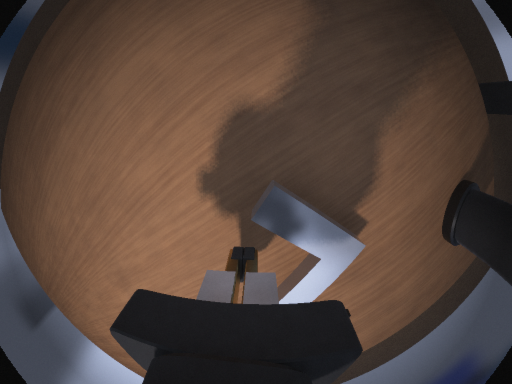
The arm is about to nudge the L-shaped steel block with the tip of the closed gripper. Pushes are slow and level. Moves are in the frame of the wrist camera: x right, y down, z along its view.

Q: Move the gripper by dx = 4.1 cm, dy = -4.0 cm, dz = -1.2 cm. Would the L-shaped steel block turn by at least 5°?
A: Yes.
